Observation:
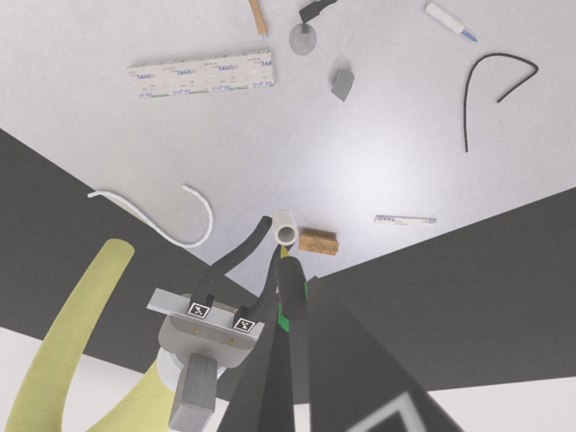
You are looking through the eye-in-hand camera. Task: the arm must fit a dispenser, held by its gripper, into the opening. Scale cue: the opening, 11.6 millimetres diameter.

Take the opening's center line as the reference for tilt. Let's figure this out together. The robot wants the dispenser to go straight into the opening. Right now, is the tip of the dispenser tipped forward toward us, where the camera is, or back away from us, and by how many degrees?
Forward toward us, 3 degrees.
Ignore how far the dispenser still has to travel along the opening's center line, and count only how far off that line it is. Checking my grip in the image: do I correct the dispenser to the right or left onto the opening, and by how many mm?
Right, 4.1 mm
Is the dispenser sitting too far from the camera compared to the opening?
Yes
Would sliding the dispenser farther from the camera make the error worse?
Yes
